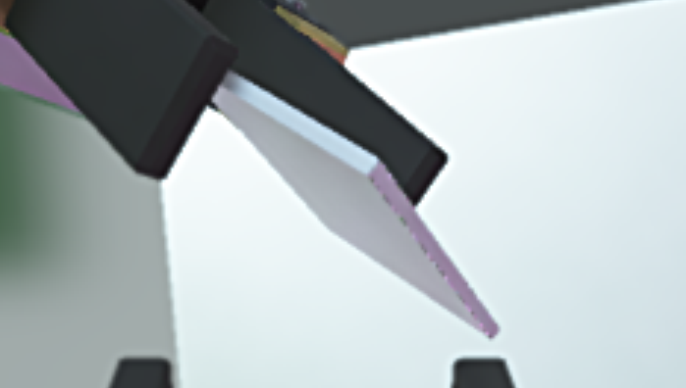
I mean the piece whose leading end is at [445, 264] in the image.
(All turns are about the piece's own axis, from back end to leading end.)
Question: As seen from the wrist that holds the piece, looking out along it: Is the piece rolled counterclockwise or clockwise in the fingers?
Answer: counterclockwise
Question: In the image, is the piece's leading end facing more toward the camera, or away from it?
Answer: toward
